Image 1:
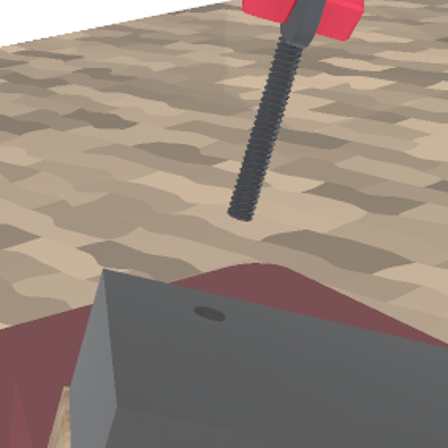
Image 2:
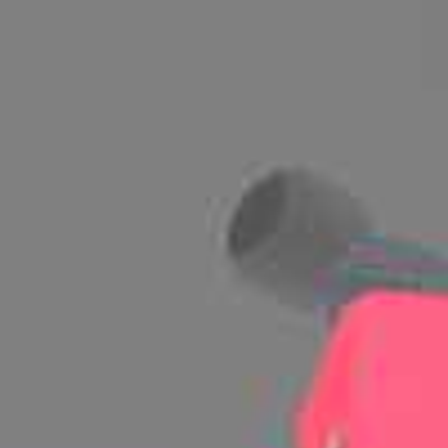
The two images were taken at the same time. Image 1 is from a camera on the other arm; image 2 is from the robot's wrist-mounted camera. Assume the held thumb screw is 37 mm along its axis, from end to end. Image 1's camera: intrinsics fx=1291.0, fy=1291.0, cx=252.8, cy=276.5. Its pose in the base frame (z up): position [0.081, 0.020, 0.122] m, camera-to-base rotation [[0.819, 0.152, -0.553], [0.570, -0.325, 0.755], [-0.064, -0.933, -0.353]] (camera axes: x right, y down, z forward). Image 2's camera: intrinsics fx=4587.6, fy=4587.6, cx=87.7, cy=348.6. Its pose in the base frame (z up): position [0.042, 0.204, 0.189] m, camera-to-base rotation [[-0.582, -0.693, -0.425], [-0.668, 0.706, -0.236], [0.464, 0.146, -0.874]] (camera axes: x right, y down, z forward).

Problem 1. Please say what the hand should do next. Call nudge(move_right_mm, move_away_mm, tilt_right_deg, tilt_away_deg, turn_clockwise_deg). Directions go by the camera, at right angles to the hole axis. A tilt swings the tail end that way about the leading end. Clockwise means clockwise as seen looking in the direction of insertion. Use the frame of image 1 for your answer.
nudge(0.0, -0.2, 0, 1, 0)
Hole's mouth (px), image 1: (209, 313)
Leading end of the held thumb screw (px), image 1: (239, 216)
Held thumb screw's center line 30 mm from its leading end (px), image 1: (300, 14)
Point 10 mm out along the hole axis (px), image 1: (228, 251)
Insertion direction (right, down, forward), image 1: [-0.29, 0.91, 0.29]
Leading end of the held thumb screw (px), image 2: (381, 296)
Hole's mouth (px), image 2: (300, 240)
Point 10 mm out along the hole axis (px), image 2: (352, 272)
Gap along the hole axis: 15.4 mm
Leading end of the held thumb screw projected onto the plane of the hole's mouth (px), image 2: (299, 245)
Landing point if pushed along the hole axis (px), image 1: (209, 313)
